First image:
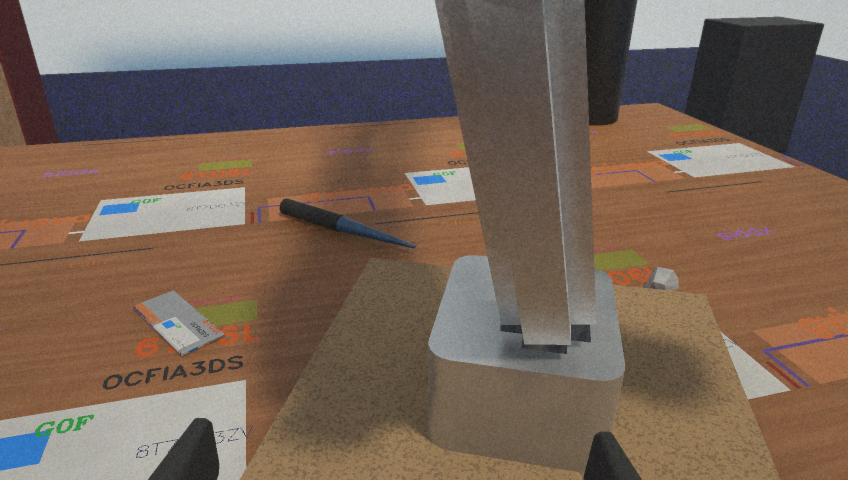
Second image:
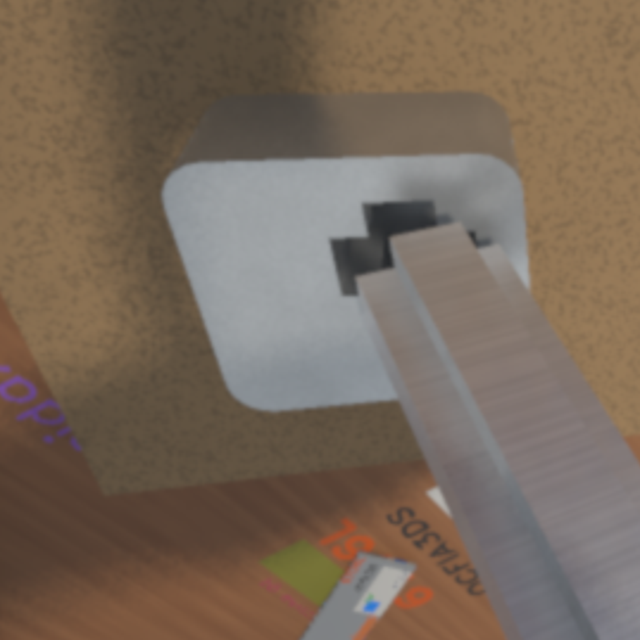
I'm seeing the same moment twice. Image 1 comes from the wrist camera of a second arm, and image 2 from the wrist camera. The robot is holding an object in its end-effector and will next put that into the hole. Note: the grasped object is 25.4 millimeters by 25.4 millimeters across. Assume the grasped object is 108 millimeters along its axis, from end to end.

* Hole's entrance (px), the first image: (545, 324)
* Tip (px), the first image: (548, 310)
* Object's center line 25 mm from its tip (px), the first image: (541, 246)
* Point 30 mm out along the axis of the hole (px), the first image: (556, 232)
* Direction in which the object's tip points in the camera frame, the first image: [0.21, 0.73, 0.65]
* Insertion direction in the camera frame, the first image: [-0.01, 0.89, 0.45]
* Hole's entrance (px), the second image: (408, 263)
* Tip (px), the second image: (431, 282)
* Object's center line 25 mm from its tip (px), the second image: (480, 372)
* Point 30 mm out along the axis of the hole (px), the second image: (404, 355)
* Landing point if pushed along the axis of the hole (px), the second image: (431, 261)
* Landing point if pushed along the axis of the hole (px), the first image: (545, 332)

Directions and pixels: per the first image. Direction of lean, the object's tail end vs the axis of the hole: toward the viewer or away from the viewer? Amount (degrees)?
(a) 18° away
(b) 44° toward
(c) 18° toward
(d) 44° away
c

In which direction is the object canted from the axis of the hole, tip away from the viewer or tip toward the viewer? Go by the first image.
Away

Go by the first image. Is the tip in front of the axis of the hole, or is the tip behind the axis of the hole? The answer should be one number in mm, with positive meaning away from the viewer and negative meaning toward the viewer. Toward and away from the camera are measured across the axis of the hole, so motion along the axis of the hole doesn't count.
-4.1

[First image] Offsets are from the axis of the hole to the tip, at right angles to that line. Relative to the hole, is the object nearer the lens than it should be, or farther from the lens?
Nearer

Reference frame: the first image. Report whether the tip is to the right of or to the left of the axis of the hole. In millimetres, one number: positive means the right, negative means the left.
0.5

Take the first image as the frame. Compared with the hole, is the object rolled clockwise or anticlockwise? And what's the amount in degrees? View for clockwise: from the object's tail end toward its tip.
0°

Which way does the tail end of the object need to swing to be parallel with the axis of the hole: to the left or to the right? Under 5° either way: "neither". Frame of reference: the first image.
Right

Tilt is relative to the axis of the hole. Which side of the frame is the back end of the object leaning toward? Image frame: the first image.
Left

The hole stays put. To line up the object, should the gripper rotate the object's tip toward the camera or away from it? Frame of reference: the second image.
Rotate the tip 7° away from the camera.
